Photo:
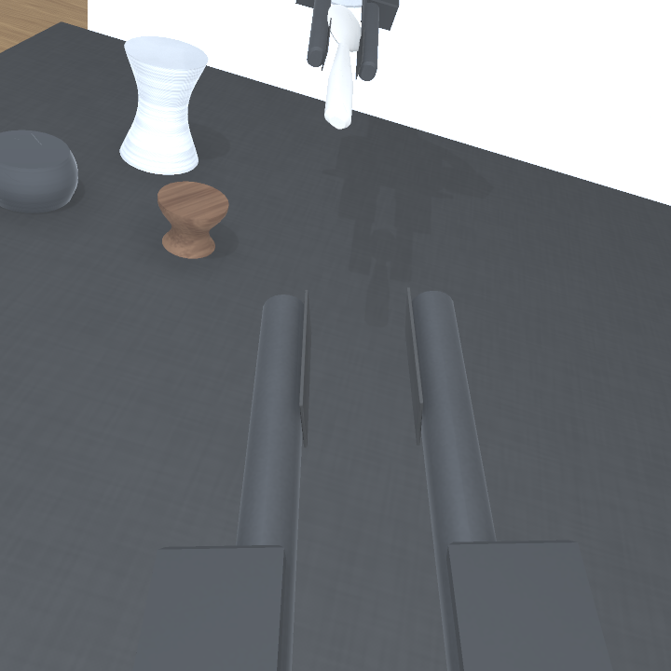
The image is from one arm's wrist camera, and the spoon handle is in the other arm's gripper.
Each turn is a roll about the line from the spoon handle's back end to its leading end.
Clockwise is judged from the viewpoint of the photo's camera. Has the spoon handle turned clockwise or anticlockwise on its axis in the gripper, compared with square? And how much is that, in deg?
22° clockwise
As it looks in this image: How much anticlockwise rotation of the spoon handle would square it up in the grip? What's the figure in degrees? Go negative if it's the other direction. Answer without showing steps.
+22
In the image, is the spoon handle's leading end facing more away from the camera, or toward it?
toward
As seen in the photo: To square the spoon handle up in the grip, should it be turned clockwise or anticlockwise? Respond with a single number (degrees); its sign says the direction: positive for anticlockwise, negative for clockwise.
+22
